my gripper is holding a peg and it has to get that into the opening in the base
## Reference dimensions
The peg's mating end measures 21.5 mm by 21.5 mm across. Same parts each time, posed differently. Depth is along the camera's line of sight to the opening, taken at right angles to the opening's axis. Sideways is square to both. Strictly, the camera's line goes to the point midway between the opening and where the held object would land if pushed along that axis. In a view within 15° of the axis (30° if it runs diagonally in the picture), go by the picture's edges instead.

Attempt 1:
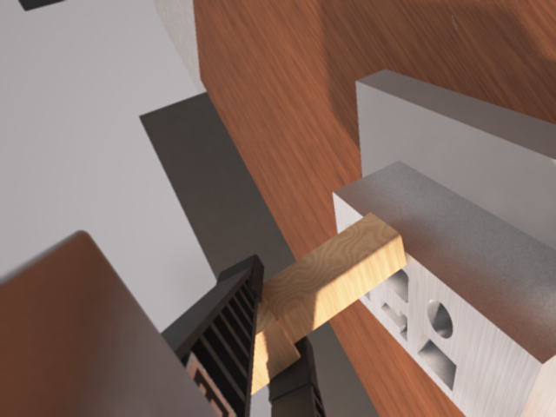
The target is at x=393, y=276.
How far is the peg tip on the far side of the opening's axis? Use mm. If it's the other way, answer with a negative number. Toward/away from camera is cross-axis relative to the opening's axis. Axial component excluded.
-20.5
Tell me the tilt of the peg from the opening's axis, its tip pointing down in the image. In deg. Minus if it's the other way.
-6
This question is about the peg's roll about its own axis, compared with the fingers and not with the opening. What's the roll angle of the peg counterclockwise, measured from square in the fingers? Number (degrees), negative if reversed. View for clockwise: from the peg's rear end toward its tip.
-25
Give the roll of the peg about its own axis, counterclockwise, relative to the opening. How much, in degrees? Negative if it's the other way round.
2
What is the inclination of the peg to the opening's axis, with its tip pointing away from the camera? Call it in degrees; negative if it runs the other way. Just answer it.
-6
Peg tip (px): x=387, y=238
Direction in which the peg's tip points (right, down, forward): [0.83, -0.52, 0.17]
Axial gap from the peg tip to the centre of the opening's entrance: 1.8 mm

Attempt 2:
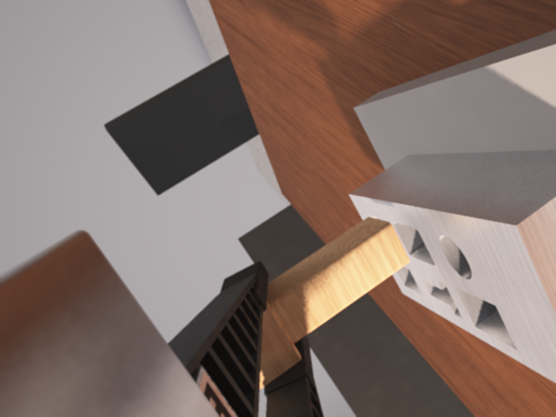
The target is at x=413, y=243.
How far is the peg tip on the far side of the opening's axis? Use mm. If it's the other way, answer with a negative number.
-16.4
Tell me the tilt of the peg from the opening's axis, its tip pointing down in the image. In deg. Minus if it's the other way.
0
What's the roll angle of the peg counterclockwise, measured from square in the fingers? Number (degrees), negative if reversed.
0
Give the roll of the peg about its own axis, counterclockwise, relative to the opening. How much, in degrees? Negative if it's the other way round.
0
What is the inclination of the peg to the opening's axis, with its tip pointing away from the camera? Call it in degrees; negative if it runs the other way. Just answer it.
2
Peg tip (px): x=388, y=238
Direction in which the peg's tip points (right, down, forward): [0.83, -0.52, 0.17]
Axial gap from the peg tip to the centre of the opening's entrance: 14.7 mm

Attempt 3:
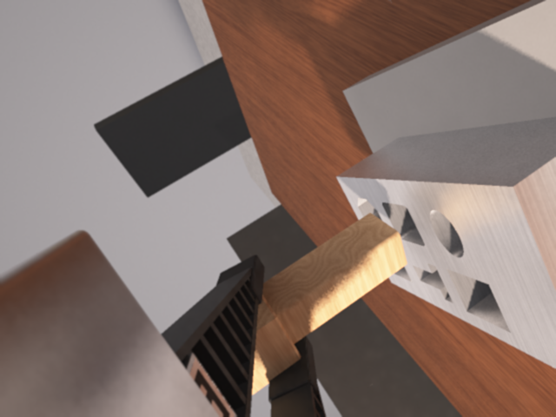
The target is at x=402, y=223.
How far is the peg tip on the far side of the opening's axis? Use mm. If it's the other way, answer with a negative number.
-3.8
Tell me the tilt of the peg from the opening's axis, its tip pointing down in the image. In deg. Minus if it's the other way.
0
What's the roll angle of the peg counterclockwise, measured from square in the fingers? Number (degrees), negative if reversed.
-22
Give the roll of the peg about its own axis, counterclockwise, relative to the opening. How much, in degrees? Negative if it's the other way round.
-22
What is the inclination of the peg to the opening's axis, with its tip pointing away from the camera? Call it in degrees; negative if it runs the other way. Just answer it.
0
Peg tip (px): x=387, y=238
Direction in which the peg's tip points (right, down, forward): [0.83, -0.52, 0.17]
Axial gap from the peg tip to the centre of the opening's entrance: 11.7 mm

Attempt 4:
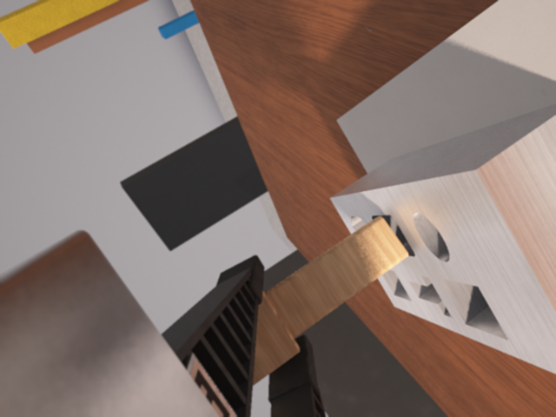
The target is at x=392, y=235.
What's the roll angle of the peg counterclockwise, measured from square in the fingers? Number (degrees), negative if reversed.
21
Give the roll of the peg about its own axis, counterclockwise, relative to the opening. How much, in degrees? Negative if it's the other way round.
12
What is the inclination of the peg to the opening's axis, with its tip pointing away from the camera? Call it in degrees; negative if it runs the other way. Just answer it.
1
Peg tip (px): x=386, y=239
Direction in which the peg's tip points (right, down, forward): [0.83, -0.52, 0.22]
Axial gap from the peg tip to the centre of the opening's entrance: 3.5 mm

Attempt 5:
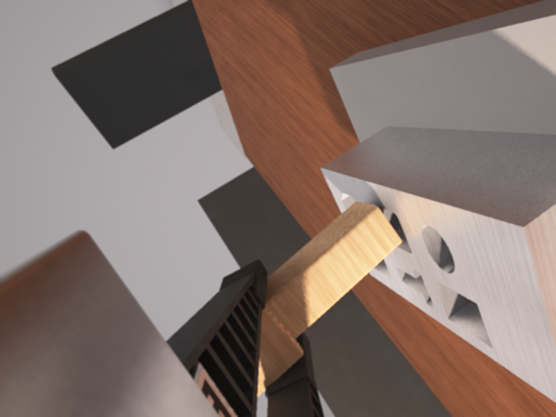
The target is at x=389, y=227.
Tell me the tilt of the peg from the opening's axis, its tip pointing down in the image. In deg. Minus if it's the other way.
-7
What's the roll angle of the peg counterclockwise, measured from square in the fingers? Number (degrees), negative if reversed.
0
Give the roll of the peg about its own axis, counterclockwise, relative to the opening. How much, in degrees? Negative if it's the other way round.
8
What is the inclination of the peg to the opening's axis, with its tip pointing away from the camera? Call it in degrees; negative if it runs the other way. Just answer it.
-4
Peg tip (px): x=377, y=221
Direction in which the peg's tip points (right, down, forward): [0.76, -0.64, 0.13]
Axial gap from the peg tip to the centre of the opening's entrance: 3.0 mm

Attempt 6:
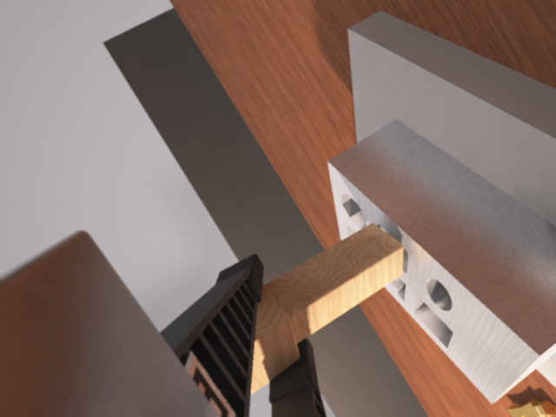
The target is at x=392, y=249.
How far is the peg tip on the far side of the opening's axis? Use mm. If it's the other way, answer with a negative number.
-6.3
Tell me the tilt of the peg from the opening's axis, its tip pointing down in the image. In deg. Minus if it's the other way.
2
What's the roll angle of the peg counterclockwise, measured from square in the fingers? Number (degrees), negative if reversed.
-29
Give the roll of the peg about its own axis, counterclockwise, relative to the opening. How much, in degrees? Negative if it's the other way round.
10
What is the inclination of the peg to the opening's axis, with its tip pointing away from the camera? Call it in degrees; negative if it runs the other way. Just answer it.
9
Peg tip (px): x=386, y=248
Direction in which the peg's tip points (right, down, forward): [0.84, -0.44, 0.31]
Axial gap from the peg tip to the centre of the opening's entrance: 4.5 mm

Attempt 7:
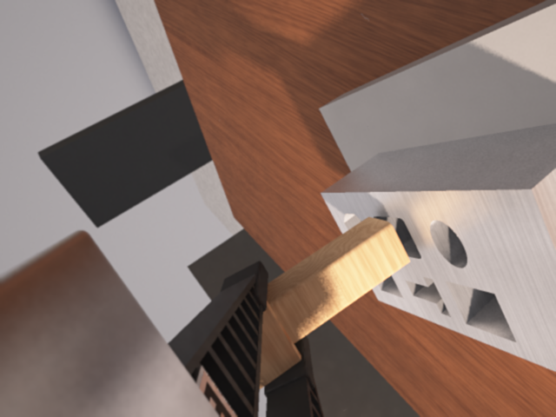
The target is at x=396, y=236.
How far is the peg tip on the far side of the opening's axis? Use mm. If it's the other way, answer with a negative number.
-1.0
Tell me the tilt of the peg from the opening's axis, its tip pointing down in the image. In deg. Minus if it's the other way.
4
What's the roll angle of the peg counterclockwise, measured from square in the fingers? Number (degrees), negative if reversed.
0
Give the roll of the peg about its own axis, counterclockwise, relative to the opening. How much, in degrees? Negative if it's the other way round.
0
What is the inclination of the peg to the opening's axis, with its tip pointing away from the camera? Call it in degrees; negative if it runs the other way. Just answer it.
-7
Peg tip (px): x=388, y=238
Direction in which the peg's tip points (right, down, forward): [0.83, -0.52, 0.17]
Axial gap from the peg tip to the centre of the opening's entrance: 4.5 mm

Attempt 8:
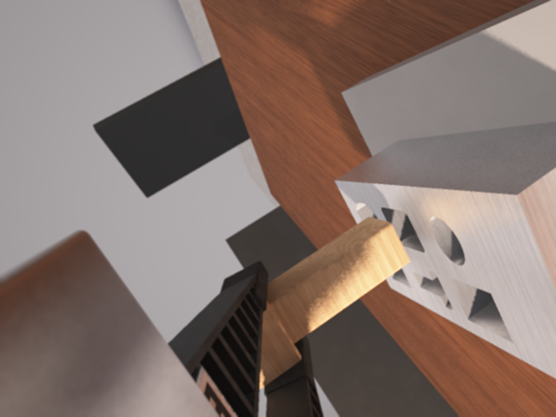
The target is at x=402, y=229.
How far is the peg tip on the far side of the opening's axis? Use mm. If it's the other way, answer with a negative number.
0.0
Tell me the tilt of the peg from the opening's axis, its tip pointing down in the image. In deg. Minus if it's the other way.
0
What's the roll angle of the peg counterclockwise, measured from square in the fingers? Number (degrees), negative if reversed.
0
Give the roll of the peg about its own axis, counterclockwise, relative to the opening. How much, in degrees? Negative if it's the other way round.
0
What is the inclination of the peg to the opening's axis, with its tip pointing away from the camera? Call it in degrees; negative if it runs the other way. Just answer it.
0
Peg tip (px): x=388, y=238
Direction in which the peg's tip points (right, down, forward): [0.83, -0.52, 0.17]
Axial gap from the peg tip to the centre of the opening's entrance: 8.2 mm
